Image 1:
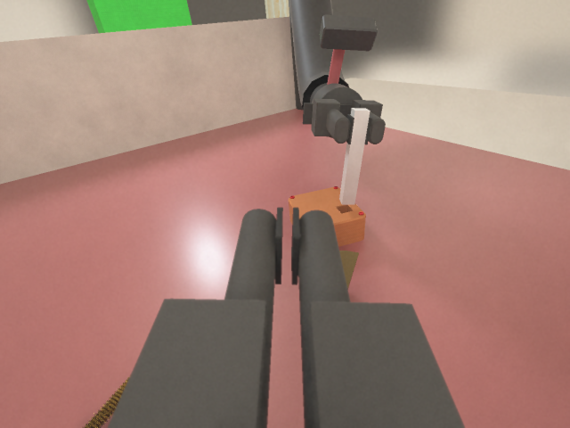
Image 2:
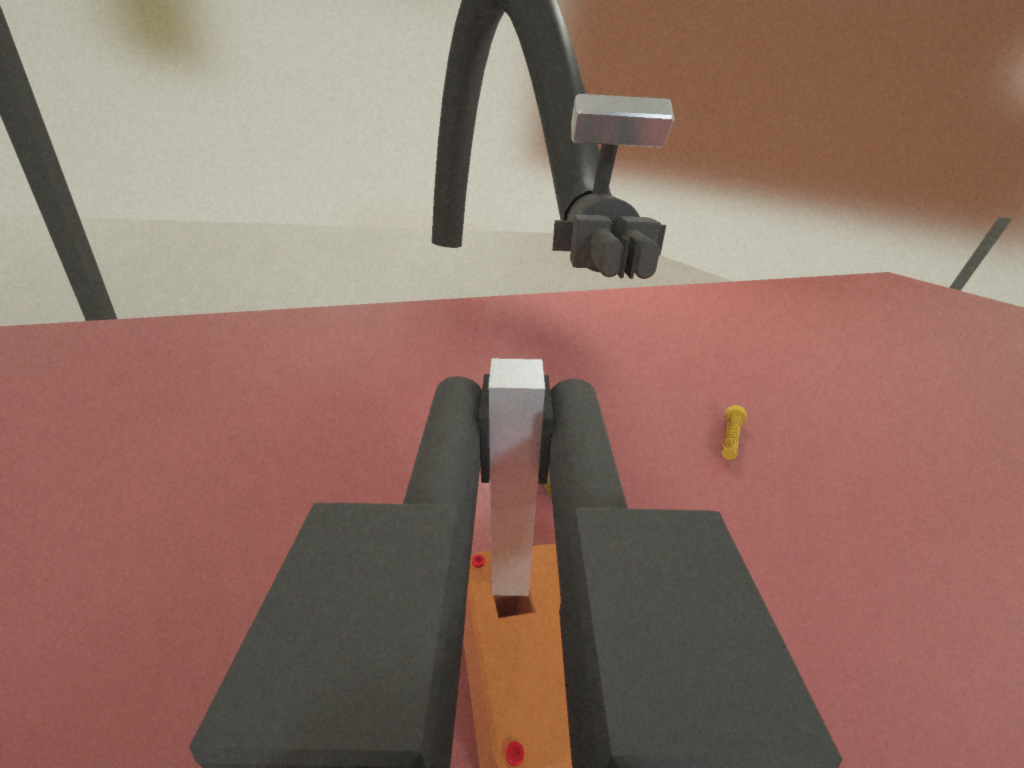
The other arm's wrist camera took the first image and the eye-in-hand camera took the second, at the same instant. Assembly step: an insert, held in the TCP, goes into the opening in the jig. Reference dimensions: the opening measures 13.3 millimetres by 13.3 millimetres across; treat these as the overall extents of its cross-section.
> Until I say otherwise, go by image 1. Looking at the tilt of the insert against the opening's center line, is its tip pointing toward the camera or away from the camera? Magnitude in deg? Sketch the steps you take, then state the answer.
If it were straight, the insert would be seen about 59° from end-on
It's seen about 65° from end-on
Its upper end leans 65 - 59 = 6° away from the camera, so its tip points toward the camera
=> toward, 6 degrees

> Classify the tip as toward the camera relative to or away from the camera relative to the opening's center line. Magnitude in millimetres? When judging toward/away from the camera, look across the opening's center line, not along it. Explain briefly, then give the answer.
Image 1: tip at (346, 201), opening at (344, 208)
Image 2: tip at (510, 578), opening at (512, 596)
Let g be the gap along the axis, d the offset away from image 1's camera, and s the offset to the right in image 1
s ≈ 2.0 mm
In image 1 it looks 6.9 mm out along the axis: 0.85 g + 0.53 d = 6.9
In image 2 it looks 5.7 mm out along the axis: 0.54 g - 0.84 d = 5.7
Solving: g = 8.8 mm, d = -1.1 mm
=> toward, 1.1 mm

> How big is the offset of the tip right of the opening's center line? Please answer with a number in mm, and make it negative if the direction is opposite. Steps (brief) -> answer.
Tip at (346, 201), opening at (344, 208)
Gap along the axis ≈ 8.8 mm
Pushed straight in, it lands at (346, 209)
Its miss has a component of 2.0 px right
Scale that way ≈ 0.99 px/mm
Offset = 2.0 / 0.99 = 2.0 mm
=> 2.0

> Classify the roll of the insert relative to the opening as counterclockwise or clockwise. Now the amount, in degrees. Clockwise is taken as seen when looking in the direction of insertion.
clockwise, 14 degrees
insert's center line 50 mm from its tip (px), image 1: (354, 153)
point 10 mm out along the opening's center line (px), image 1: (344, 200)
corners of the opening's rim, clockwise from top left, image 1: (336, 206), (347, 204), (353, 210), (341, 213)
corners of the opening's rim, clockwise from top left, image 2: (491, 582), (524, 577), (533, 611), (498, 616)
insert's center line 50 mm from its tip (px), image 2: (513, 484)
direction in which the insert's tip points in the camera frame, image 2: [-0.02, 0.83, 0.56]
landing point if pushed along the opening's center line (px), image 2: (507, 592)

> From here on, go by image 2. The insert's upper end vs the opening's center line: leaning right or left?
left

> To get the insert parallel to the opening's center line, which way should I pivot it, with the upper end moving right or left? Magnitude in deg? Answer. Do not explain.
right, 6 degrees
